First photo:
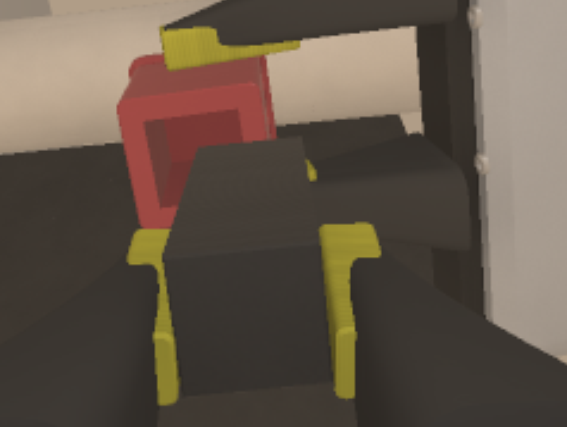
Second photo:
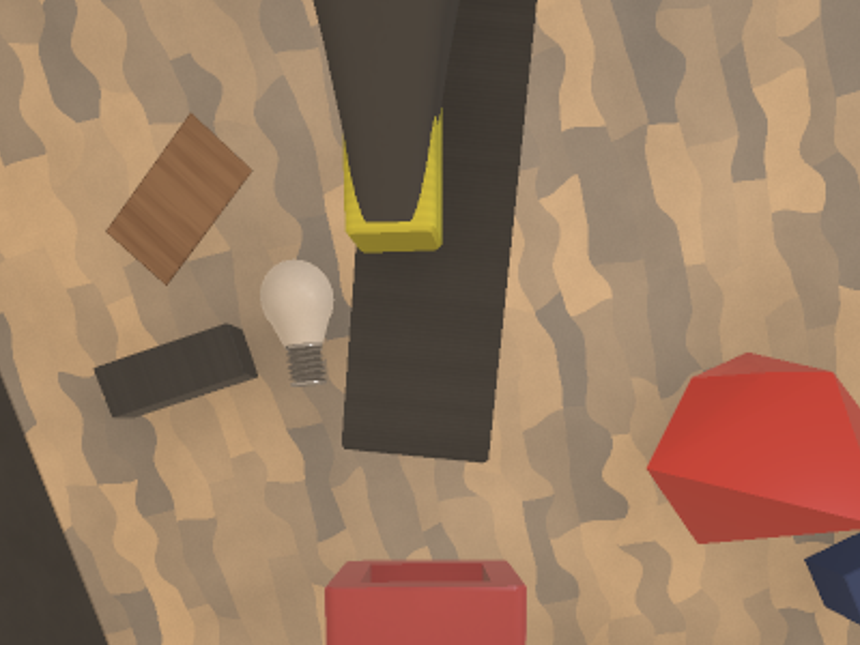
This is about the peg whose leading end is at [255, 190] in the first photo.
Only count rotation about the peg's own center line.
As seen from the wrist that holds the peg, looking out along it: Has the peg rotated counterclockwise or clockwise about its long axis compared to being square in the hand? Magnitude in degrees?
5 degrees counterclockwise

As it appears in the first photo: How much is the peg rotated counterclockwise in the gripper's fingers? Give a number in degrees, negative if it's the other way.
5

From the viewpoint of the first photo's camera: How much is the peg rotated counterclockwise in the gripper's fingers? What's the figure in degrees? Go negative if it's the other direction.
5

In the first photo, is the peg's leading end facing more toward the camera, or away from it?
Away
